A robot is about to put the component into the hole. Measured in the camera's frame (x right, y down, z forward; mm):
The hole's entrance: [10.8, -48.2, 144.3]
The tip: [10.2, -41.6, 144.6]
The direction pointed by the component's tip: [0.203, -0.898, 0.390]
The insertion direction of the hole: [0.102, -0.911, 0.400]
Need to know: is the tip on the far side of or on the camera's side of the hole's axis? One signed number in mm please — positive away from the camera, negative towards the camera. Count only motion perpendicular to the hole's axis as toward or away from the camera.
3
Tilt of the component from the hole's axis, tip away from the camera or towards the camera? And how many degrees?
0 deg
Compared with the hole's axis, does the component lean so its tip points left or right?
right
